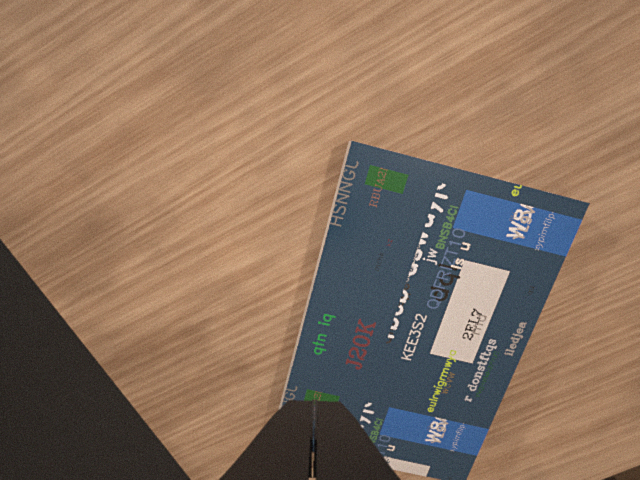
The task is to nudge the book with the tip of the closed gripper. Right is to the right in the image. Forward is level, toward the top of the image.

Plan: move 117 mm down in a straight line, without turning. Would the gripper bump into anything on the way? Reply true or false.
false
